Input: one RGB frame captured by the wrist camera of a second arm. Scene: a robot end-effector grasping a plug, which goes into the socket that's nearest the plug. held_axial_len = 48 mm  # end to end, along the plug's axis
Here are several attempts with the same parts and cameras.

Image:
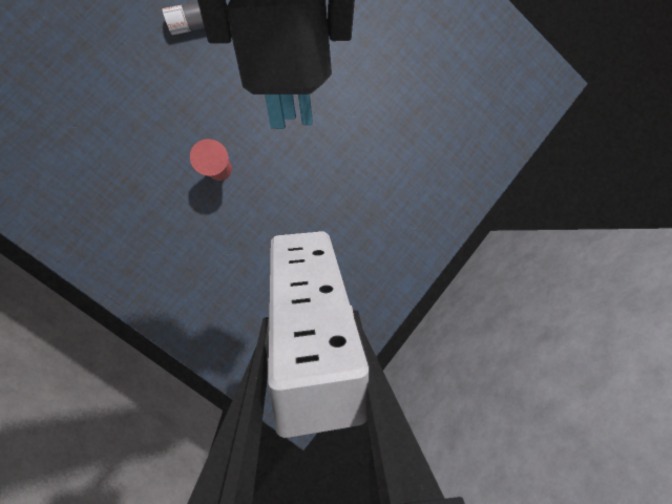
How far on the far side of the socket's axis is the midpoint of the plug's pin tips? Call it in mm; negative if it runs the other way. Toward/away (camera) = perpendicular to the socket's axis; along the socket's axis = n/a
5.4
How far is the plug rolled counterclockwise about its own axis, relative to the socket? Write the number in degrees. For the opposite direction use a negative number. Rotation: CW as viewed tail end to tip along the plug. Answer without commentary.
-25
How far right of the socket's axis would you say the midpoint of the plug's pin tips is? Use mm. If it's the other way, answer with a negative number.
-0.5
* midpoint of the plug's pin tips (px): (294, 123)
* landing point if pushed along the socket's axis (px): (305, 249)
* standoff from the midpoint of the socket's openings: 62.0 mm

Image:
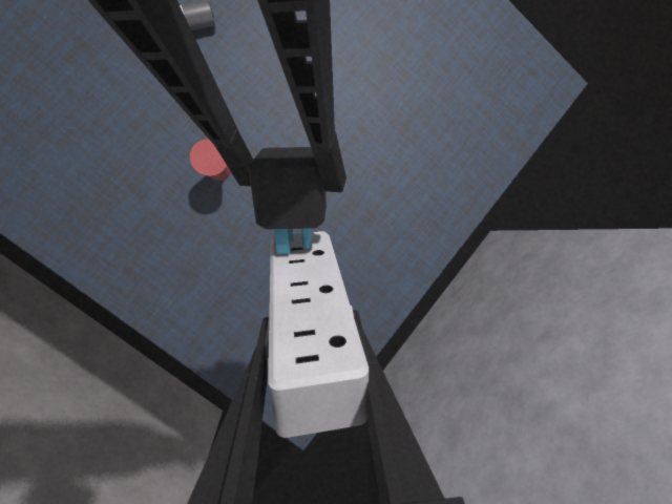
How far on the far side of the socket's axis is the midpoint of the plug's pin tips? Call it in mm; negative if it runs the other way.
4.0
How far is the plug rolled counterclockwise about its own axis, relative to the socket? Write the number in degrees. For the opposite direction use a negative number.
-10
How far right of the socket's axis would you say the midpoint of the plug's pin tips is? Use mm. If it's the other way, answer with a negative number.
-4.9
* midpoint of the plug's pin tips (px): (295, 246)
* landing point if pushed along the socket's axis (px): (296, 251)
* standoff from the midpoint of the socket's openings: 2.4 mm

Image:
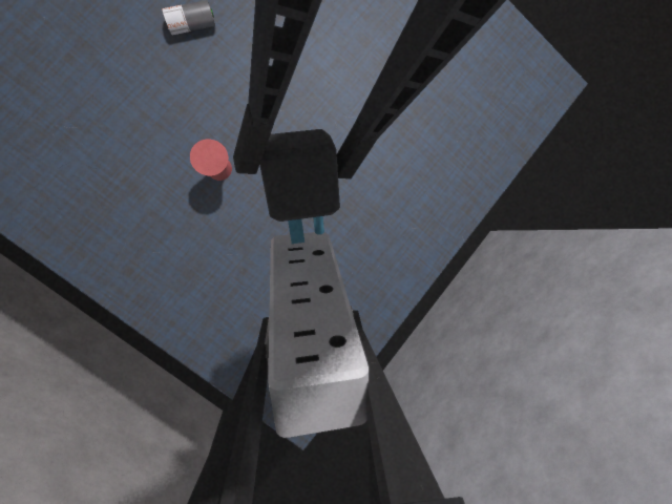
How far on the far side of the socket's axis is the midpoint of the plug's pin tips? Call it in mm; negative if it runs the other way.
1.4
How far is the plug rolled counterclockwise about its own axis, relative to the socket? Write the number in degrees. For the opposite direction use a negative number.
0
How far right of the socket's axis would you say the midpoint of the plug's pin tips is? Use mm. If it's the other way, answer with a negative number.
1.4
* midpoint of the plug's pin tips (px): (307, 234)
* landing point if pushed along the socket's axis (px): (309, 252)
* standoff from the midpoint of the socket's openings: 10.1 mm

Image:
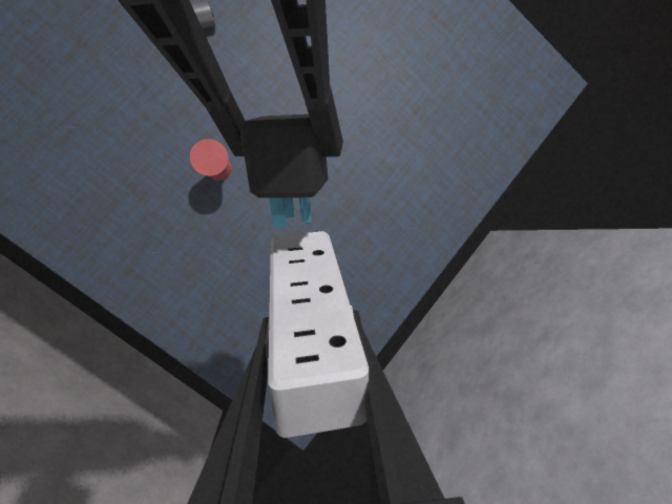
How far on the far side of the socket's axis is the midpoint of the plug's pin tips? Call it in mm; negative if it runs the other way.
-0.6
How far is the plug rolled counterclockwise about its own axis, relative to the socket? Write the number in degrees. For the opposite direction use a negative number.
-18
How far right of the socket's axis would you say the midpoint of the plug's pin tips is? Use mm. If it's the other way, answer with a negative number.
-4.4
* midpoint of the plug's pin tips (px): (294, 222)
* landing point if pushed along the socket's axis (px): (297, 255)
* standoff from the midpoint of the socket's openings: 18.1 mm
